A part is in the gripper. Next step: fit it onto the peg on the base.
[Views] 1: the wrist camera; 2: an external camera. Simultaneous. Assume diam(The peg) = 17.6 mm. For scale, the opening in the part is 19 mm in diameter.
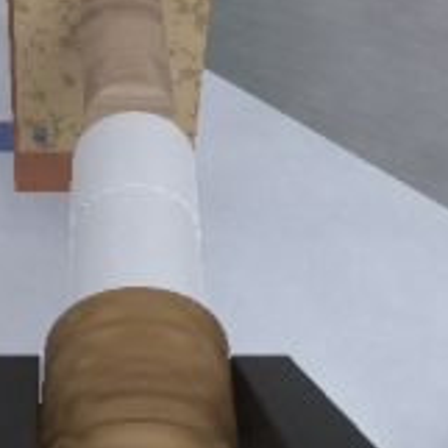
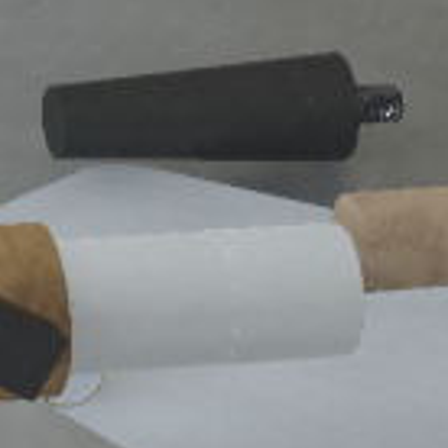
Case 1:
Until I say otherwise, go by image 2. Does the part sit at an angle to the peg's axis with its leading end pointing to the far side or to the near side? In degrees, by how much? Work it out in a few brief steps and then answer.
If it were straight, the part would be seen about 69° from end-on
It's seen about 71° from end-on
Its rear end leans 71 - 69 = 2° to the far side, so its leading end points to the near side
=> Near side, 2 deg
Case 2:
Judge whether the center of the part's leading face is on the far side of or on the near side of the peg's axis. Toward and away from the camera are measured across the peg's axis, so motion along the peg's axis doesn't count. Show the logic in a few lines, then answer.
Image 2: leading end at (341, 290), peg at (349, 244)
Image 1: leading end at (132, 163), peg at (130, 122)
Let g be the gap along the axis, d the offset away from image 2's camera, and s the offset downward in image 2
s ≈ 7.9 mm
In image 2 it looks 2.2 mm out along the axis: 0.93 g + 0.37 d = 2.2
In image 1 it looks -0.1 mm across the axis (right is positive): -0.97 d + 0.25 s = -0.1
Solving: g = 1.5 mm, d = 2.1 mm
=> Far side
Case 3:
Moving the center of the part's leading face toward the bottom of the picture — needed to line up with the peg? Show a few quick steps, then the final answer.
Leading end at (341, 290), peg at (349, 244)
Gap along the axis ≈ 1.6 mm
Pushed straight on, it lands at (350, 289)
Its miss has a component of 45.3 px toward the bottom of the picture
Scale that way ≈ 5.73 px/mm
Offset = 45.3 / 5.73 = 7.9 mm
=> No
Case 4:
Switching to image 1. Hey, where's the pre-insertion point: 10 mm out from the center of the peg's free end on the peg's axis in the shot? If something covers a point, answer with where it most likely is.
(132, 153)
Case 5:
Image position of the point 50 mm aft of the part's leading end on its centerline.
(136, 345)
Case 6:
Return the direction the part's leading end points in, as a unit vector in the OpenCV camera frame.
[0.04, -0.73, 0.68]
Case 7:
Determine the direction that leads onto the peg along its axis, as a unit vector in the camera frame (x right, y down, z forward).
[0.00, -0.73, 0.68]
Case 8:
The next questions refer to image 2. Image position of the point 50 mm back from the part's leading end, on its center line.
(59, 309)
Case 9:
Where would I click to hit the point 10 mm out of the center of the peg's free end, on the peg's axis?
(295, 248)
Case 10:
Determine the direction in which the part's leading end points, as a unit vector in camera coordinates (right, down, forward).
[0.88, -0.13, 0.46]
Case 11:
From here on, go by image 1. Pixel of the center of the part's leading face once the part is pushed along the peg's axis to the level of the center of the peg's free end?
(132, 158)
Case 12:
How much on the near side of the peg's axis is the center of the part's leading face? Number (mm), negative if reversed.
-8.2
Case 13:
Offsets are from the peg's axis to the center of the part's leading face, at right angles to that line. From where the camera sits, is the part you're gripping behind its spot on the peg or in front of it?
Behind
